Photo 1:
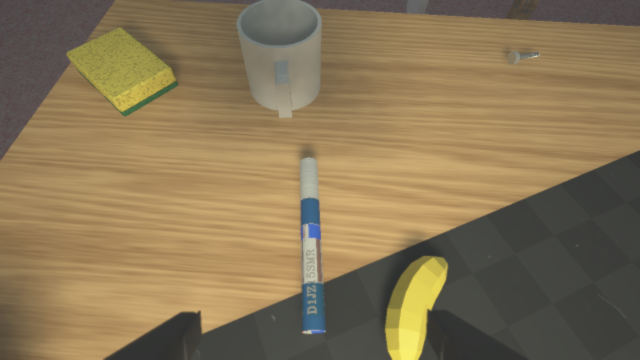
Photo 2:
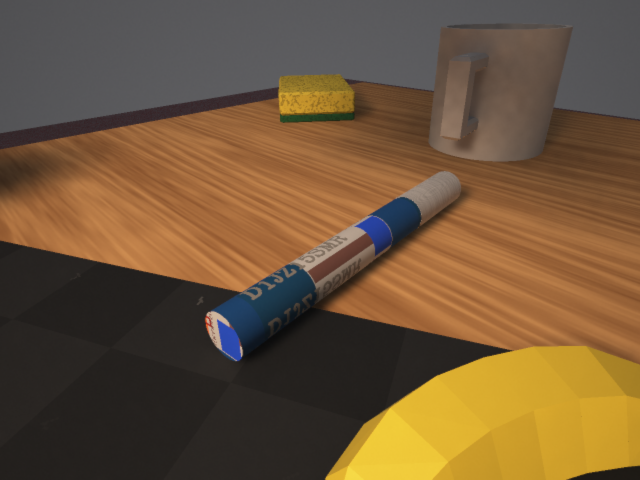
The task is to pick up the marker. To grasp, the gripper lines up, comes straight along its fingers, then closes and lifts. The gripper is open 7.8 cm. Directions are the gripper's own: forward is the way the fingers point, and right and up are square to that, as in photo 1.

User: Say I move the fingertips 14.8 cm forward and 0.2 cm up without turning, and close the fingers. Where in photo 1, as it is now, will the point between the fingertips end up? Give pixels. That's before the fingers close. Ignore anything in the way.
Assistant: (313, 214)

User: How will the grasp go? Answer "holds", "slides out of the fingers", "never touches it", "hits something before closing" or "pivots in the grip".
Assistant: slides out of the fingers

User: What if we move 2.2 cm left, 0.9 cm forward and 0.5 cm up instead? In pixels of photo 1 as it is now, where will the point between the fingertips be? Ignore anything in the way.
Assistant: (256, 297)
